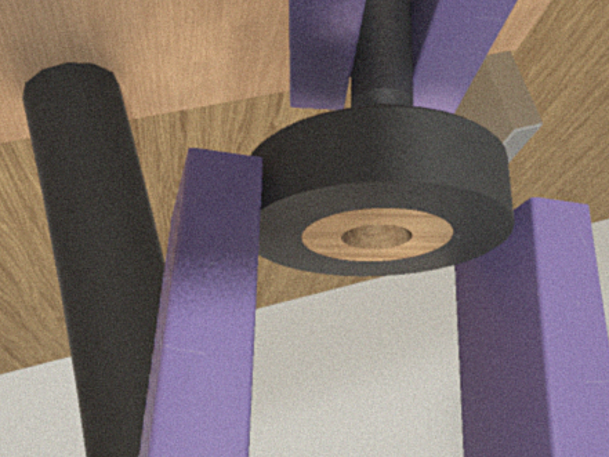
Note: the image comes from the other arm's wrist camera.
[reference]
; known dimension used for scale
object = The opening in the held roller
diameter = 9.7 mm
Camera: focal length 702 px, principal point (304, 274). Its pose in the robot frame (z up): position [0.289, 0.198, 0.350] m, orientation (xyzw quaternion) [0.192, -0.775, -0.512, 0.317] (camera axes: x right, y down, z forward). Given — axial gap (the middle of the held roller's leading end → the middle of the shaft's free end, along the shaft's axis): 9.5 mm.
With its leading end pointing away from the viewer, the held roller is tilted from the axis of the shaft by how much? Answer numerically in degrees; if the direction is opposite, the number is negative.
-1
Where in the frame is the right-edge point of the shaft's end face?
(403, 114)
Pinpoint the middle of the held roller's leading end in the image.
(374, 169)
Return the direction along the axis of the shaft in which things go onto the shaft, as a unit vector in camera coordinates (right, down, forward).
[0.02, -0.95, 0.31]
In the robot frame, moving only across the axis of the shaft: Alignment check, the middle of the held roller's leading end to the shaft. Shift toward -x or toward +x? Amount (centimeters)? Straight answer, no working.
-x, 0.18 cm
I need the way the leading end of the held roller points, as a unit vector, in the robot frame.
[-0.23, -0.18, -0.96]
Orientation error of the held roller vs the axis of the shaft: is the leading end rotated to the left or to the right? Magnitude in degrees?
left, 1°
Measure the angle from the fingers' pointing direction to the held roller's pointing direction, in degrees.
2°
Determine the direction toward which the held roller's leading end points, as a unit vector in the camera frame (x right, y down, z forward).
[0.00, -0.95, 0.30]
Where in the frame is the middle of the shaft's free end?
(382, 114)
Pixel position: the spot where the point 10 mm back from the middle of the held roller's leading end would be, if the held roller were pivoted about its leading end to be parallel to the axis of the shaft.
(374, 236)
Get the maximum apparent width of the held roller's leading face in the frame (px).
261 px
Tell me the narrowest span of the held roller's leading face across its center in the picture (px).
116 px
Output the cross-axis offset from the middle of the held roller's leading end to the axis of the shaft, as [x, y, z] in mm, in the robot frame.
[-1.8, 0.1, 0.5]
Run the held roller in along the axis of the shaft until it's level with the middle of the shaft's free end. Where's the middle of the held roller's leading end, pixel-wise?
(373, 109)
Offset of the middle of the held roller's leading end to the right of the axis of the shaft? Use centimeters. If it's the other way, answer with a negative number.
-0.12
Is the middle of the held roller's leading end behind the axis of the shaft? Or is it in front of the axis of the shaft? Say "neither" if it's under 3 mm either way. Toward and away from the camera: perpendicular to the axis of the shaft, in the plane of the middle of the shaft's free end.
neither
